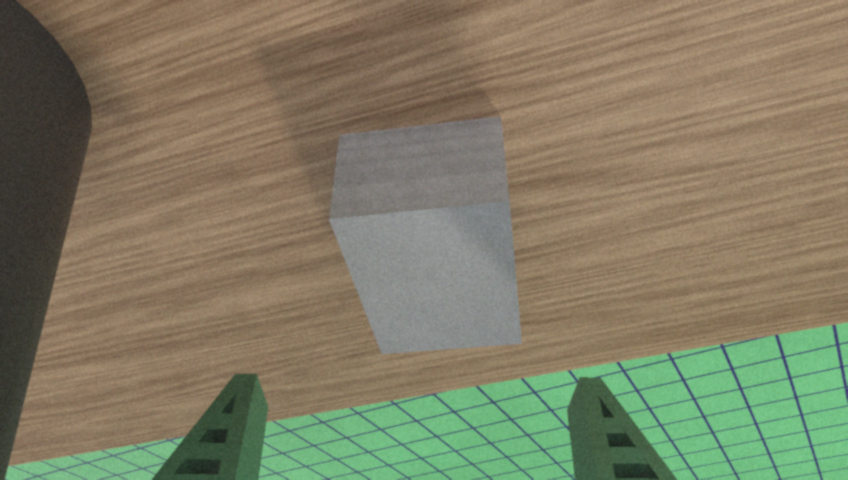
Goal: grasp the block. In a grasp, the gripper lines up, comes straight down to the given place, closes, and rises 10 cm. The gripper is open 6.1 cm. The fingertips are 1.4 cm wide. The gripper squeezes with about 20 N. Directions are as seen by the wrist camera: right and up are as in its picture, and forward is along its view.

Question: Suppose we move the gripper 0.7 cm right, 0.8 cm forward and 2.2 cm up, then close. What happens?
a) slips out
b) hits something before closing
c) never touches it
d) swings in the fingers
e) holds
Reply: e

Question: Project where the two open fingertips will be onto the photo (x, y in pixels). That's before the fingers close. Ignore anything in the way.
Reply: (307, 277) and (600, 281)

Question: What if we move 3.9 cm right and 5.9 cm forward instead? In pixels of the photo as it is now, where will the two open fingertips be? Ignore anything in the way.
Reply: (449, 344) and (665, 347)

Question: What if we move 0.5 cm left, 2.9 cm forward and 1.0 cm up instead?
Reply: (271, 323) and (527, 326)

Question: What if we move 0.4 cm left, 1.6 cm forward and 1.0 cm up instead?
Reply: (261, 329) and (538, 332)

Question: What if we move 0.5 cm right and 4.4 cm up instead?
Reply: (290, 166) and (600, 170)

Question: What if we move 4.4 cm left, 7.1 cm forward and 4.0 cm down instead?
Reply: (172, 472) and (375, 475)
